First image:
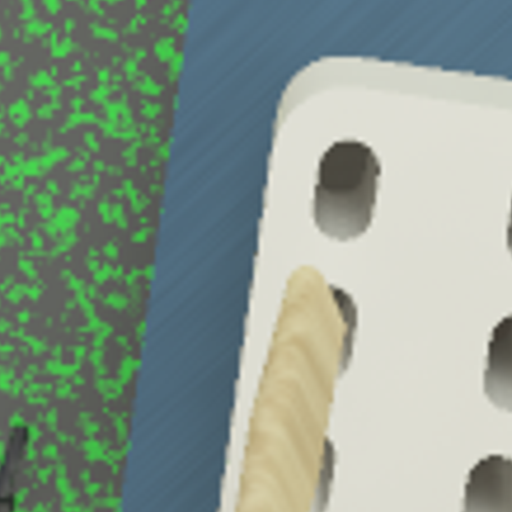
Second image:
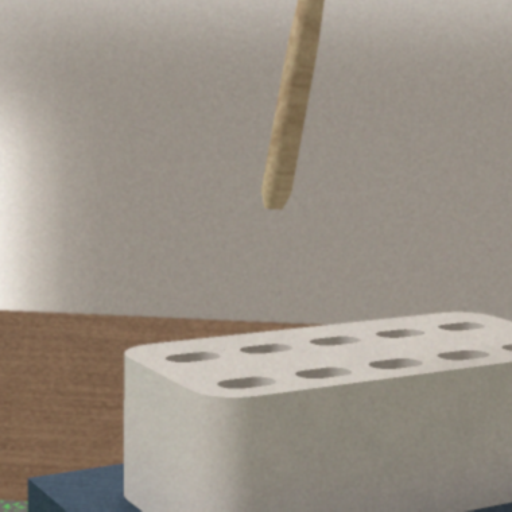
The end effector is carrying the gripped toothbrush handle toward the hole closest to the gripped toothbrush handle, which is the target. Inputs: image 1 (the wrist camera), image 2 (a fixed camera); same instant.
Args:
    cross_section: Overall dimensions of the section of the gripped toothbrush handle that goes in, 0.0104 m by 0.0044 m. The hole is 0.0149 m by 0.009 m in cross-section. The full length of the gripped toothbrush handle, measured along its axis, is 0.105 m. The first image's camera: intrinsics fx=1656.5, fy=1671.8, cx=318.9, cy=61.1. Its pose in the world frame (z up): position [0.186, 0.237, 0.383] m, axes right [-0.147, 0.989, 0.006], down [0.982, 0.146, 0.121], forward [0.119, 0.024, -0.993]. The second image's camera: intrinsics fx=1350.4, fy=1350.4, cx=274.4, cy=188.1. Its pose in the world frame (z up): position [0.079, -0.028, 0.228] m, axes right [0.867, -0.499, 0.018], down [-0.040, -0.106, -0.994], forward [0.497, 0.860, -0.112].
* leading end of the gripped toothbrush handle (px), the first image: (319, 292)
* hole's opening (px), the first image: (346, 190)
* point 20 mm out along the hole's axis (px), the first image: (349, 220)
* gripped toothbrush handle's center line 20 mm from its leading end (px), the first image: (303, 363)
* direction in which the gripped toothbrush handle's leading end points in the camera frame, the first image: [0.09, -0.25, 0.96]
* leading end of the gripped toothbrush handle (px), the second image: (273, 208)
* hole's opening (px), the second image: (246, 382)
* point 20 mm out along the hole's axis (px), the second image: (248, 300)
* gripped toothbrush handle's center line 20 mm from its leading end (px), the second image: (288, 125)
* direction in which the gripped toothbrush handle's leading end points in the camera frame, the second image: [-0.18, 0.98, 0.10]
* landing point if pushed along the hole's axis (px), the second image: (270, 384)
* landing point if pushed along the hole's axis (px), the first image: (317, 217)
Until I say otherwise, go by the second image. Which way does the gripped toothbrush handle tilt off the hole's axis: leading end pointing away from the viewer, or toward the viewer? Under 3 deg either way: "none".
none
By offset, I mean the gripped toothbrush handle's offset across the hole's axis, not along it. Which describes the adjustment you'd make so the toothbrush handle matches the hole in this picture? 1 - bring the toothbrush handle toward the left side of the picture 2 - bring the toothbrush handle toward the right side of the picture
1
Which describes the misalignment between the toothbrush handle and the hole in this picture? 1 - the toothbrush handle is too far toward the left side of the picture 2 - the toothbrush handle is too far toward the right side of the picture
2
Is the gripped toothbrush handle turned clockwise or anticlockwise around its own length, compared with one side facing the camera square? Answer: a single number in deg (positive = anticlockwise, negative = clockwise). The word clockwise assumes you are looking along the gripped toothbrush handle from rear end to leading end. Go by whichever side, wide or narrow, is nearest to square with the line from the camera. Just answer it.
-27.2
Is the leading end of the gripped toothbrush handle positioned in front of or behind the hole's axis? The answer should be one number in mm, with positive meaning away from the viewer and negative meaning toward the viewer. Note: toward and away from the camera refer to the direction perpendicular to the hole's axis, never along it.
-0.9
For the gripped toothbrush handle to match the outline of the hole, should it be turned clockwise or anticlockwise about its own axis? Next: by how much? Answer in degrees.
31.7 deg clockwise
